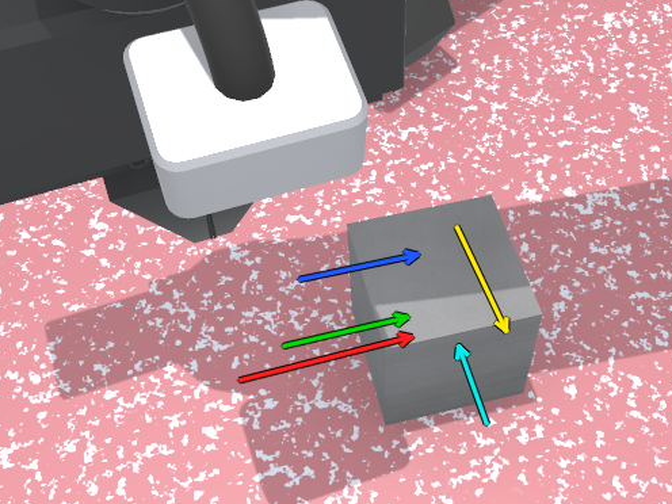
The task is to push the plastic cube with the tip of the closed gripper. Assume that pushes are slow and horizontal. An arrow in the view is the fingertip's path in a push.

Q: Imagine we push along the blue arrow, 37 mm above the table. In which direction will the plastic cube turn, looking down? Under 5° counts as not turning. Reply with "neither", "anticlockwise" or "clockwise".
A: clockwise
